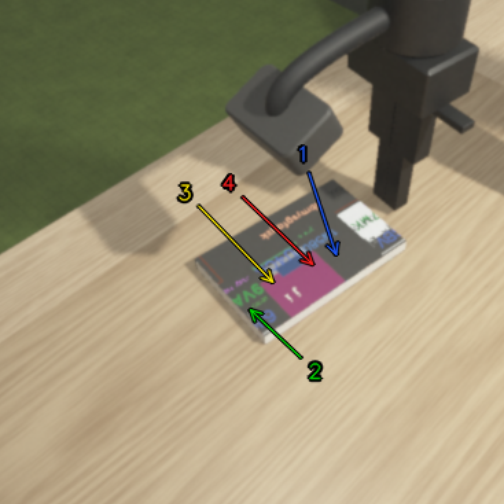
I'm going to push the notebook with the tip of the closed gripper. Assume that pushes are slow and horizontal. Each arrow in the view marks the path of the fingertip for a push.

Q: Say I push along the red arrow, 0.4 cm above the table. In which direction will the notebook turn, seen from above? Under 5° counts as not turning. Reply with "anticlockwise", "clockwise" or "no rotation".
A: no rotation
